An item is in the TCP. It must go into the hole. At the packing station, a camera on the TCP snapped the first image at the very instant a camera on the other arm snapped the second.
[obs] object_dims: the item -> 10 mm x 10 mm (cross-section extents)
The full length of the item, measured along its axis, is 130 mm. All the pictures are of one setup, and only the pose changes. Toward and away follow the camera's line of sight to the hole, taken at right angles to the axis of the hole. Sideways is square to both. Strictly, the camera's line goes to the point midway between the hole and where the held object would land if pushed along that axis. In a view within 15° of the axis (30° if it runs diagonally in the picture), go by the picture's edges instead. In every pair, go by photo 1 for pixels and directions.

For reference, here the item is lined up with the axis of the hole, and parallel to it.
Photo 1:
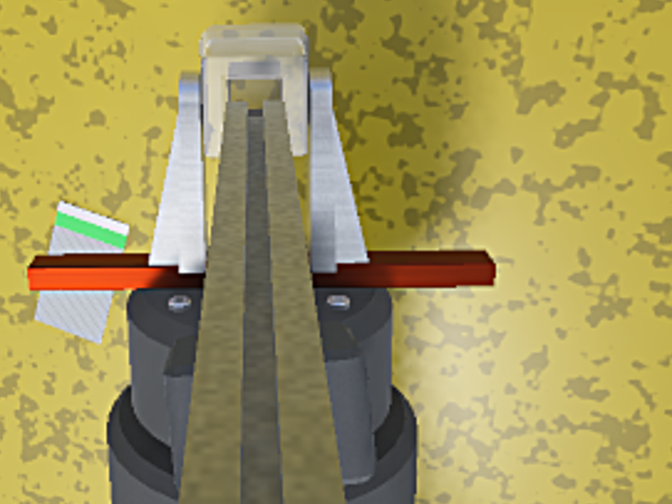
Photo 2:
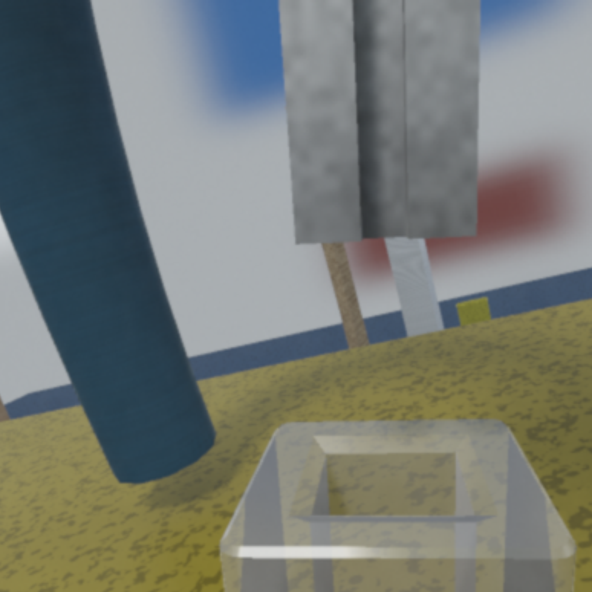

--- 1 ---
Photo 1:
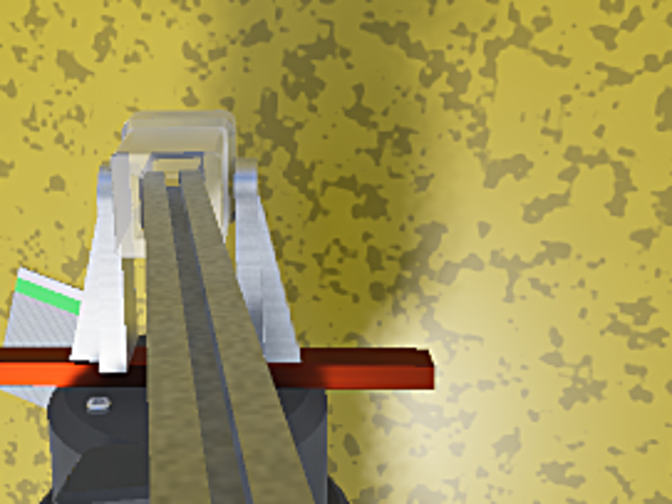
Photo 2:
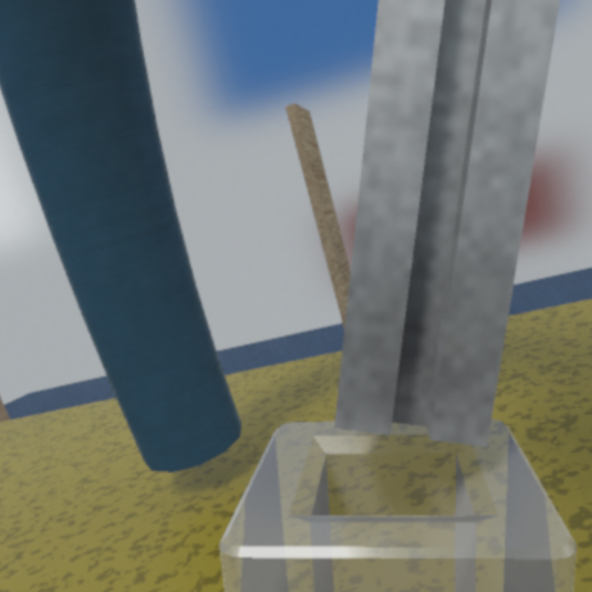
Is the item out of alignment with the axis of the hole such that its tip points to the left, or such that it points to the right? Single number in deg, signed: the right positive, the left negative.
-6.2
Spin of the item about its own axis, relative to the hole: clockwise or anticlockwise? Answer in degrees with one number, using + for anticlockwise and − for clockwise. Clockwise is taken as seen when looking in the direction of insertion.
0.0
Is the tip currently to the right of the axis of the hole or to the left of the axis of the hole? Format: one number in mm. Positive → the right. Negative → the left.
0.3
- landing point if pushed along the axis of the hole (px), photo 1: (174, 193)

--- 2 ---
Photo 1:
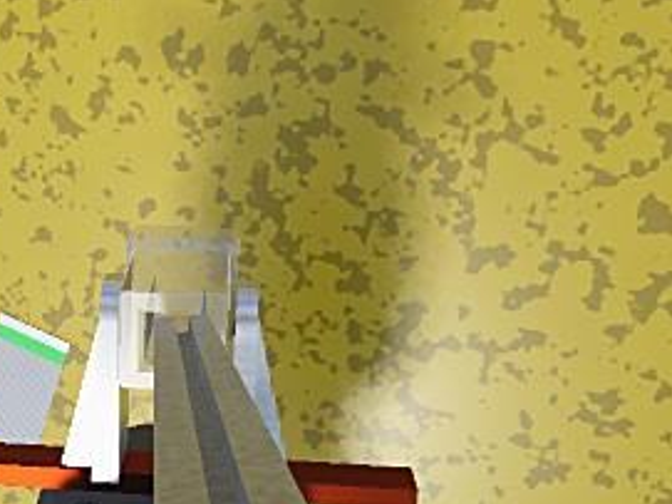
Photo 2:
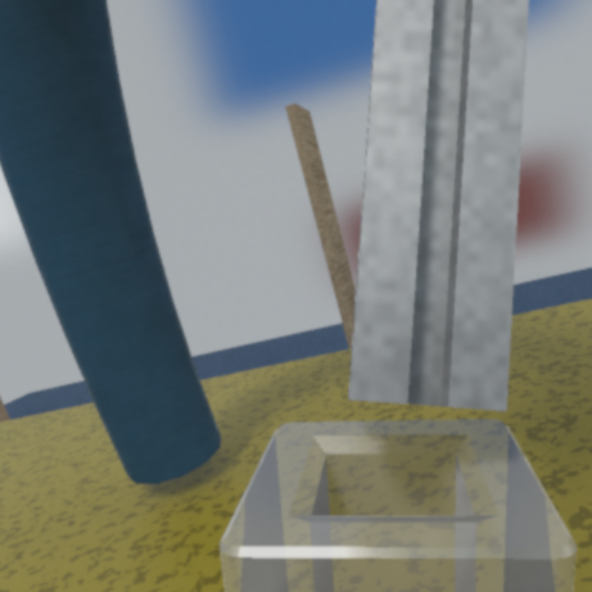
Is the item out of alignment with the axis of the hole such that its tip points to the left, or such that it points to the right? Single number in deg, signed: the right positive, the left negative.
-2.9
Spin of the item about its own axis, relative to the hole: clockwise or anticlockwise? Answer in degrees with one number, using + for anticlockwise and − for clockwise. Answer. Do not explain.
3.8
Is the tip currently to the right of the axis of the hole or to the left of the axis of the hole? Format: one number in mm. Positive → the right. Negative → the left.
1.8
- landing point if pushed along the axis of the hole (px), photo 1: (183, 333)

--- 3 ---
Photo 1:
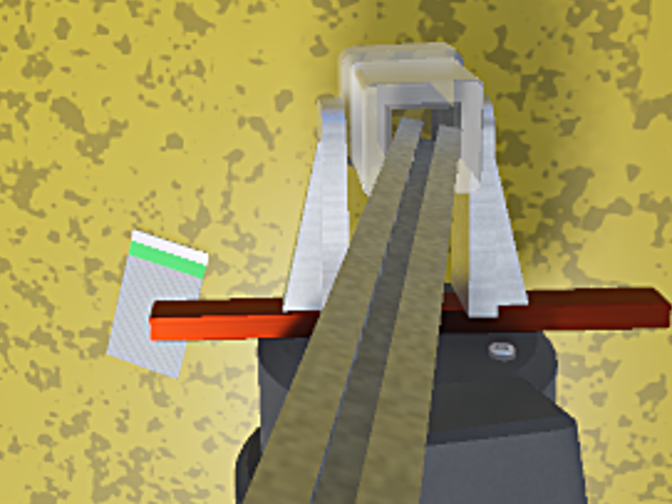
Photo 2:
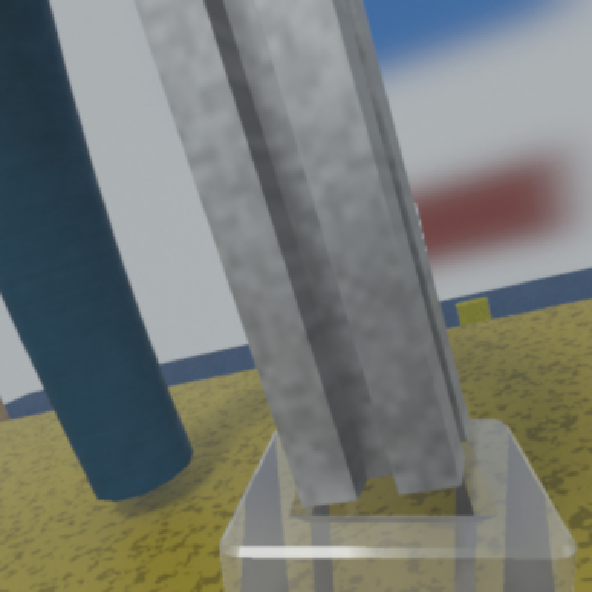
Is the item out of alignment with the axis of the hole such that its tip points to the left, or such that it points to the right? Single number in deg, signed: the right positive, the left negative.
13.9
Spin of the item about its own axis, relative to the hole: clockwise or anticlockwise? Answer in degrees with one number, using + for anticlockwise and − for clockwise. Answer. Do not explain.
-11.1
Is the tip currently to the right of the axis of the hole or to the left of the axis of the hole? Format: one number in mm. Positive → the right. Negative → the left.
0.3
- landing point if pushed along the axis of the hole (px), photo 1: (424, 149)

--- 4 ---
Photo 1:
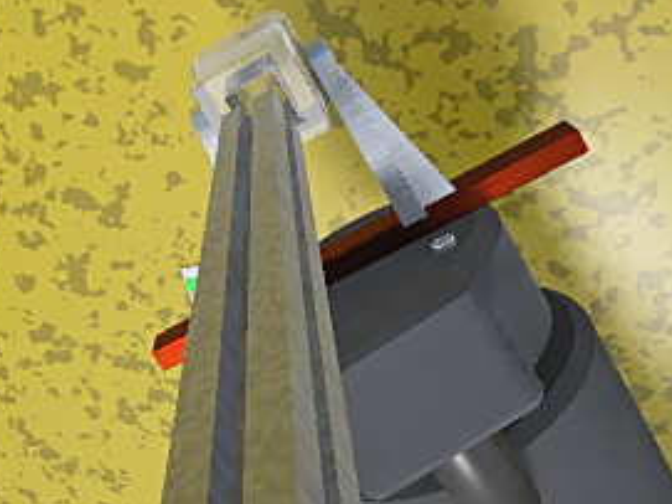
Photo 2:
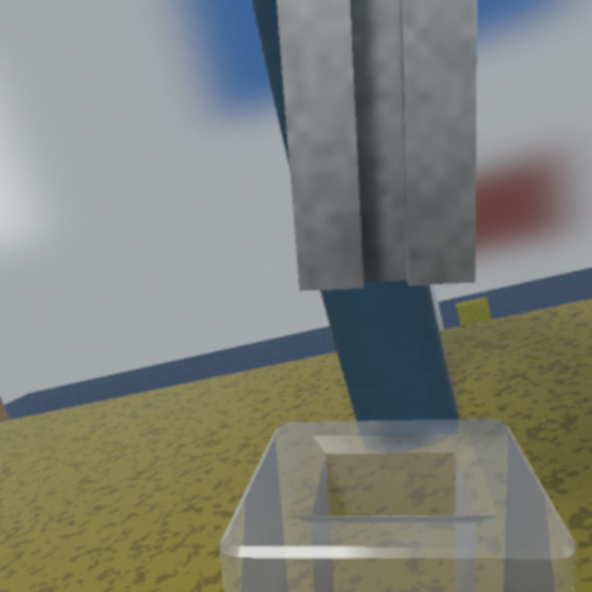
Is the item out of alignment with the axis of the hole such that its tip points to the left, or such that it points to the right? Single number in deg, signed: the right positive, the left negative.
0.5
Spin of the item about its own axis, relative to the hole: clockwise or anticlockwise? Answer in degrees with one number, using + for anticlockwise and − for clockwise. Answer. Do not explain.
0.0
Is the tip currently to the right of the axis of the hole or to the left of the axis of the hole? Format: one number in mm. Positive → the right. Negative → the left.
-0.1
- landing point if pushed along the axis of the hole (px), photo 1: (260, 107)

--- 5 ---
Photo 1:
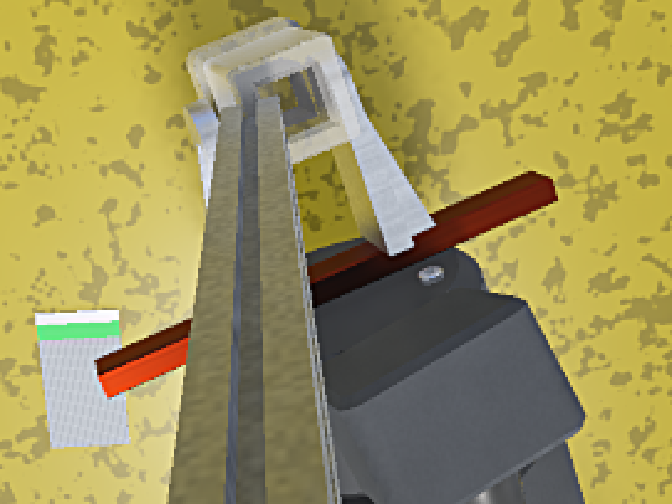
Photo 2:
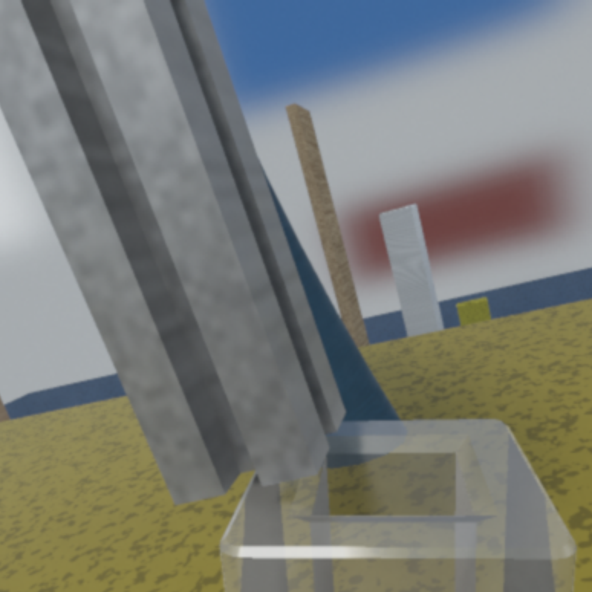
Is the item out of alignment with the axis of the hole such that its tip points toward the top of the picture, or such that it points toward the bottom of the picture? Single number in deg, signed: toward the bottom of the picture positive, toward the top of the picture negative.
-11.6
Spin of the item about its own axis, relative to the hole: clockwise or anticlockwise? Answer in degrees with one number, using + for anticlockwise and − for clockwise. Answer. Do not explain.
-6.4
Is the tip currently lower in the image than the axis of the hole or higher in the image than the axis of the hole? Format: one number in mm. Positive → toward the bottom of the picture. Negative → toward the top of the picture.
7.1
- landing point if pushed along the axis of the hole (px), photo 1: (253, 127)
